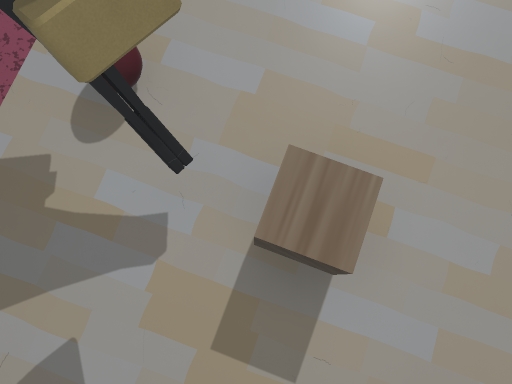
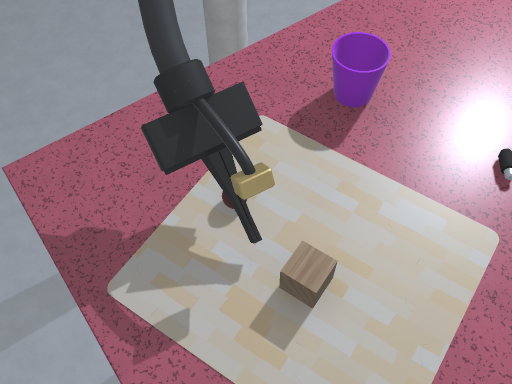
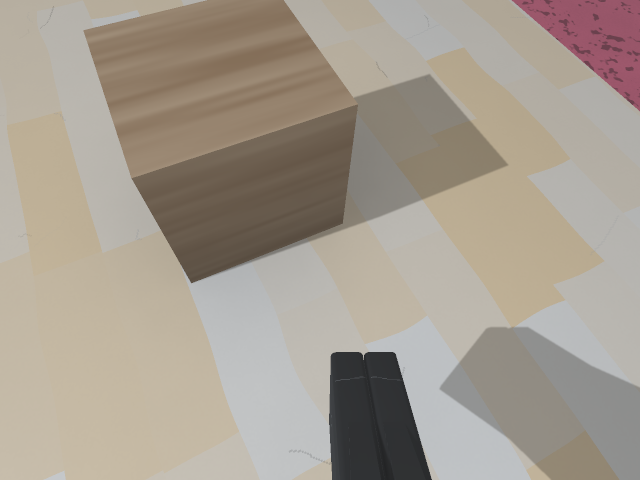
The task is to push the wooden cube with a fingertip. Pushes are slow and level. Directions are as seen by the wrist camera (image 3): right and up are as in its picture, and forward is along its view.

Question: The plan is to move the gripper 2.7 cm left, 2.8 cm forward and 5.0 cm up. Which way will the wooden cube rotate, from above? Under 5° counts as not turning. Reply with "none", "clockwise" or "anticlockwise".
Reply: none
